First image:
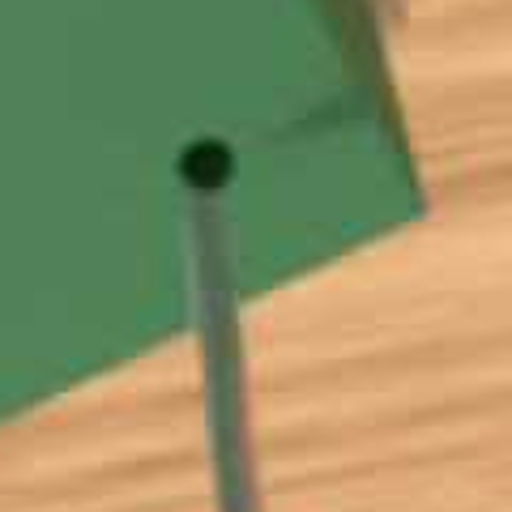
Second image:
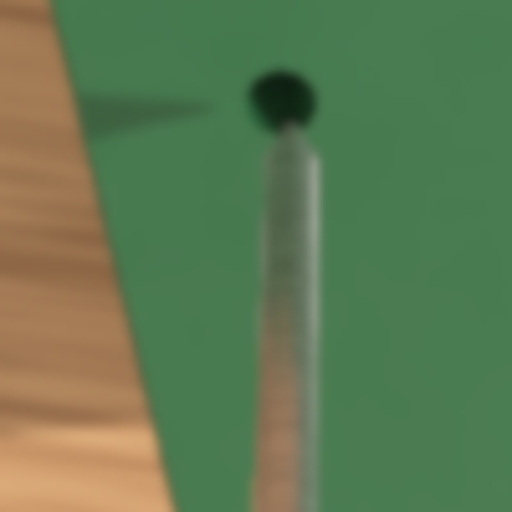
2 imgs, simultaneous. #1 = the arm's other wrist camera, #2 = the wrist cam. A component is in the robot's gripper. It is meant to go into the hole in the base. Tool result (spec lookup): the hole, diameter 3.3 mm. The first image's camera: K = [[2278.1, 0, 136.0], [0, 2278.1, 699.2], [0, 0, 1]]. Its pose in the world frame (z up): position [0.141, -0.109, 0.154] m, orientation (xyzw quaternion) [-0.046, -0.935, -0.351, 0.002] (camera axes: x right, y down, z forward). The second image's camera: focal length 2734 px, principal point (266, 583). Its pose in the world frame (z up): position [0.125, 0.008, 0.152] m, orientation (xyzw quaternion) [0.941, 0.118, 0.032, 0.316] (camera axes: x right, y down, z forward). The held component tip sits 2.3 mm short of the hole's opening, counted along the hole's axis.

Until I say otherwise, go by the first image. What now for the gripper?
It's lined up and straight, so slide it straight in.
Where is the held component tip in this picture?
(202, 190)
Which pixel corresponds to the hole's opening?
(207, 165)
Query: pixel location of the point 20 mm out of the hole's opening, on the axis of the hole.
(231, 362)
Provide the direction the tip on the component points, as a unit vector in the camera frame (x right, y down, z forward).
[-0.04, -0.66, 0.75]
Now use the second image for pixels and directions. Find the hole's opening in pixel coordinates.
(281, 103)
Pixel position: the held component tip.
(290, 125)
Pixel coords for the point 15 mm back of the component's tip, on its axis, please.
(288, 298)
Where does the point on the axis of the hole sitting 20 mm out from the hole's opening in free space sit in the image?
(276, 335)
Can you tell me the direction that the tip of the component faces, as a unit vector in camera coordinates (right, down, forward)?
[0.01, -0.60, 0.80]
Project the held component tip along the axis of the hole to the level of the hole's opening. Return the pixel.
(291, 101)
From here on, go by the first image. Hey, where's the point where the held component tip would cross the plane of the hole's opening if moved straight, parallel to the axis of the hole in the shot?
(200, 169)
